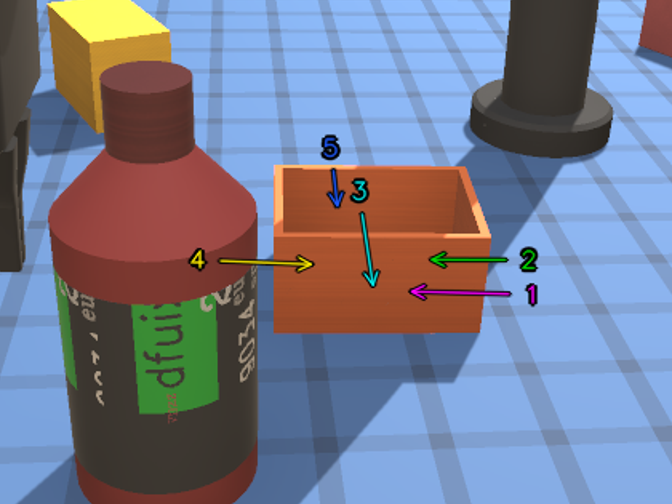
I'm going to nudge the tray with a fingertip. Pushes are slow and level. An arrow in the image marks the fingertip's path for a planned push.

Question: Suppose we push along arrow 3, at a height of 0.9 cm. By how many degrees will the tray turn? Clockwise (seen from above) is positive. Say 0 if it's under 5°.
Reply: 0

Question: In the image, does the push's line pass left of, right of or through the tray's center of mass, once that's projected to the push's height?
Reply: Through it

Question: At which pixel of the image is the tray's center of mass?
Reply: (373, 255)
